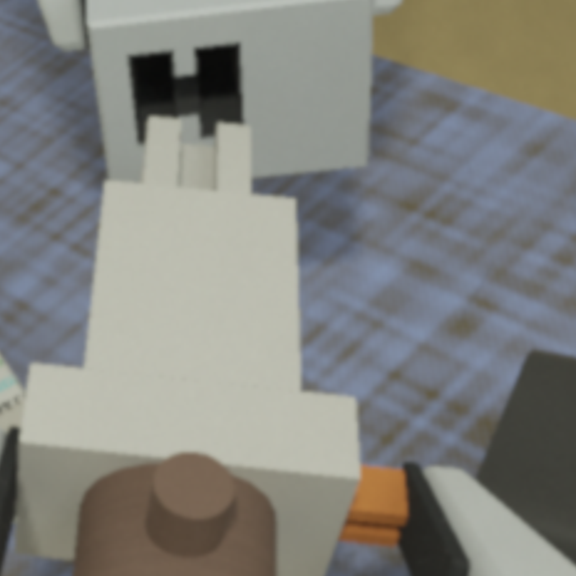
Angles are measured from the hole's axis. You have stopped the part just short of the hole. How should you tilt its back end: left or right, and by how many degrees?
Right, 5°
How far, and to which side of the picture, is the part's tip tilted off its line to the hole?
5° to the right
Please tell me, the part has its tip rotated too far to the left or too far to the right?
Too far to the right.
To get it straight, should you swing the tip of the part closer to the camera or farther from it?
farther
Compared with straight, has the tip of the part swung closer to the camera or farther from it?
closer
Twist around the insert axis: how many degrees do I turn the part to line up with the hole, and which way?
11°, counterclockwise
